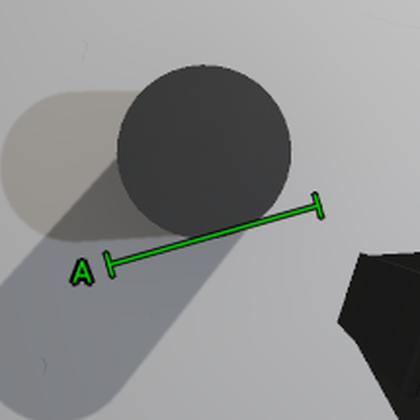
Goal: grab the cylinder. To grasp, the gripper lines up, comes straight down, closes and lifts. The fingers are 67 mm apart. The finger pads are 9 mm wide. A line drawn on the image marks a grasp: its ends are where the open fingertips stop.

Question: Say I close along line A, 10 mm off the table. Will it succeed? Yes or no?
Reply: No
